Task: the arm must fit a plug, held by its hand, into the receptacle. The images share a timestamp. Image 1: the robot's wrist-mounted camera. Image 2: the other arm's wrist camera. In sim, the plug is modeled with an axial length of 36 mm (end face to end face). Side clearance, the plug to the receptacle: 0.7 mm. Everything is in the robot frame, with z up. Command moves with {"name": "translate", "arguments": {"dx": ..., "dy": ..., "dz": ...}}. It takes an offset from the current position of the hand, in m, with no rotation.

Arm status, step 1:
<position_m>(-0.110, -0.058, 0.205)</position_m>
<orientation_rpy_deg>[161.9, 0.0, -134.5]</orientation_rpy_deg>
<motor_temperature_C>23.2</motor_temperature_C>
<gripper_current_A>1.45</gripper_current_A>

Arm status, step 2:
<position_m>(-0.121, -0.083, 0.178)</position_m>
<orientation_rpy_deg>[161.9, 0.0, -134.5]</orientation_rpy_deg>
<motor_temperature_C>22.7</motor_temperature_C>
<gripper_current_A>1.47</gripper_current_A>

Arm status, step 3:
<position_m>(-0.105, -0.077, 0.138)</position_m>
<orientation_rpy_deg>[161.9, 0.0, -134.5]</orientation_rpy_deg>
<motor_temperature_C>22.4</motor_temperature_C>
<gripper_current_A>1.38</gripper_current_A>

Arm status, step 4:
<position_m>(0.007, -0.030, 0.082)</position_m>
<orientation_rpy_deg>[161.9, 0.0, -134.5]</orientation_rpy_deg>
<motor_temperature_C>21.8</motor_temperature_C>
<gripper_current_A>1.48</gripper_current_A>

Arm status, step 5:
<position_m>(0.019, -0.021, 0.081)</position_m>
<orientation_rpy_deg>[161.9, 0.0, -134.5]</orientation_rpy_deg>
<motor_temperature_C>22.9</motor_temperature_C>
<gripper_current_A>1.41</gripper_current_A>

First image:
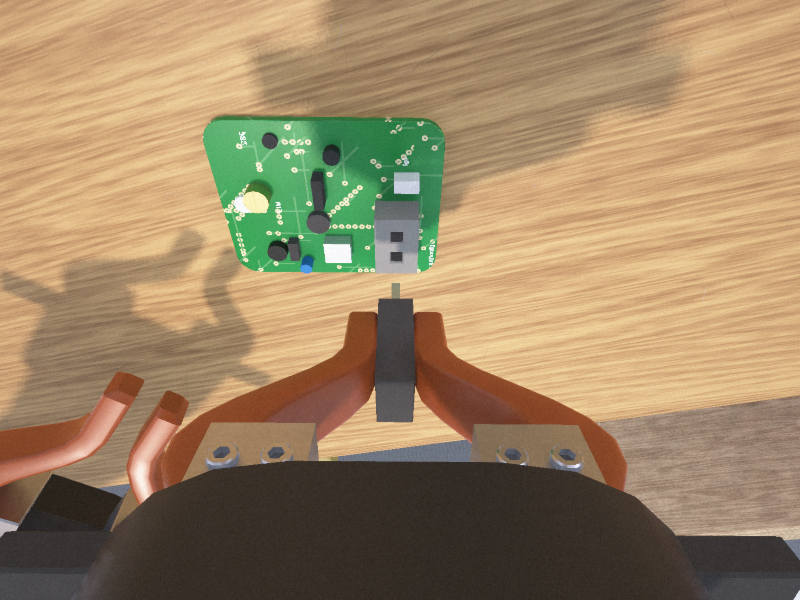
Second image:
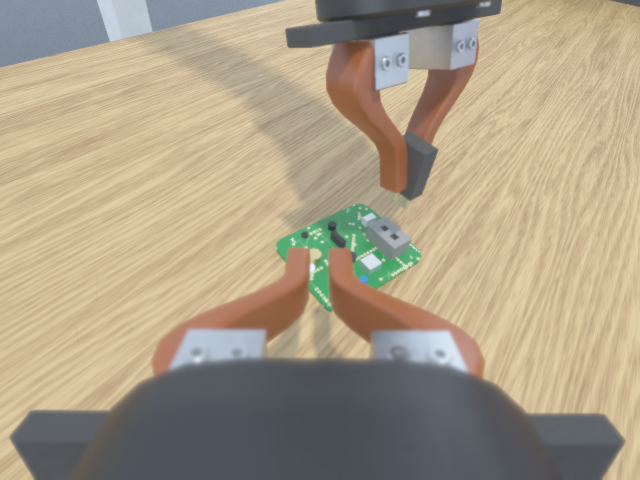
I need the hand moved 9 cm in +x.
{"name": "translate", "arguments": {"dx": 0.090, "dy": 0.000, "dz": 0.000}}

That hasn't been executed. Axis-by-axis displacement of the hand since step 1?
(0.129, 0.037, -0.124)
